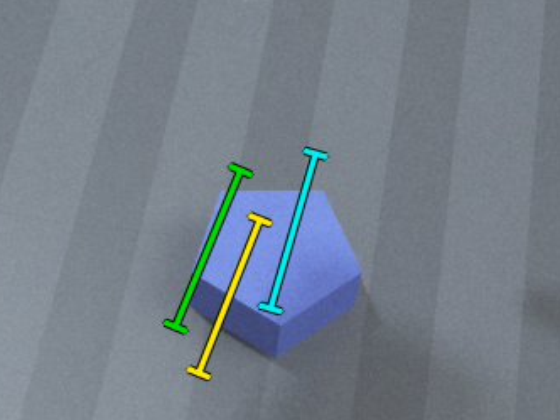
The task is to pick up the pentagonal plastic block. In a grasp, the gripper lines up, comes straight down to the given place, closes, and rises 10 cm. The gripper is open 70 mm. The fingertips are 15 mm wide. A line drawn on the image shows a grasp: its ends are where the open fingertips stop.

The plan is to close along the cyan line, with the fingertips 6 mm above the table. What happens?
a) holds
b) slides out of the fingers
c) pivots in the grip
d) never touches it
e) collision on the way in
e
